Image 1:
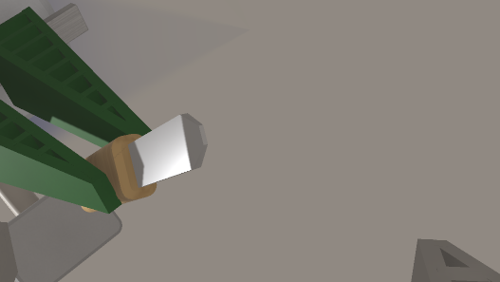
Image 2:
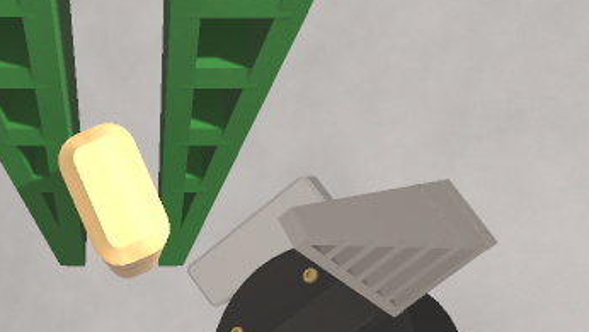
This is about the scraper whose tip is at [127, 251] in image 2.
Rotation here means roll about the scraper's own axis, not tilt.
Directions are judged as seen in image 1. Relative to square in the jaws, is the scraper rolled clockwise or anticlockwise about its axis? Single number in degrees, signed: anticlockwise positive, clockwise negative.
-23

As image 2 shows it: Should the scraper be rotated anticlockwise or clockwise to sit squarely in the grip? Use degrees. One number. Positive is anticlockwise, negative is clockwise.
-23

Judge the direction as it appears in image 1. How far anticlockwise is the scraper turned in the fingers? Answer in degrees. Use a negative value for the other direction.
-23

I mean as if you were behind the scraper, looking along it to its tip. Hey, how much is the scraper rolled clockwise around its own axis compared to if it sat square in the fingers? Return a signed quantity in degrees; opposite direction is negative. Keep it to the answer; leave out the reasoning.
-23
